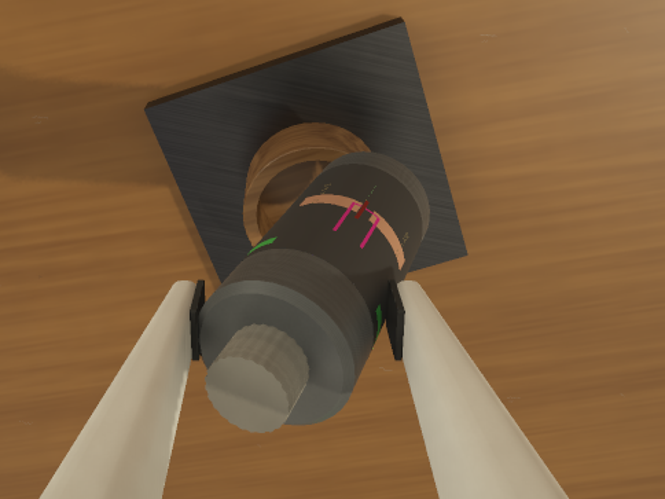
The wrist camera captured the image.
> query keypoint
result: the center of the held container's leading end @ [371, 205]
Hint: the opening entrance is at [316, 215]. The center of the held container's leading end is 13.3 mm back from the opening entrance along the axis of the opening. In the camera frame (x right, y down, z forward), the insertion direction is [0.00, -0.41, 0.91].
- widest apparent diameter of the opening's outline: 119 px
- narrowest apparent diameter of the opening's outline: 106 px
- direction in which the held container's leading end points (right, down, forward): [0.38, -0.38, 0.84]
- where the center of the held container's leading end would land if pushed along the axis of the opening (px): [367, 188]
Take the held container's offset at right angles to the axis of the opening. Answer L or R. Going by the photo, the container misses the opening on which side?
R
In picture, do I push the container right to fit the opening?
No
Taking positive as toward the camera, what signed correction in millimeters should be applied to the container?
-7.2 mm
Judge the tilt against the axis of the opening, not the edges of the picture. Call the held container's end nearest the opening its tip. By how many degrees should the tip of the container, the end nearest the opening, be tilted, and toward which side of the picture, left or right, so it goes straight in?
22° to the left
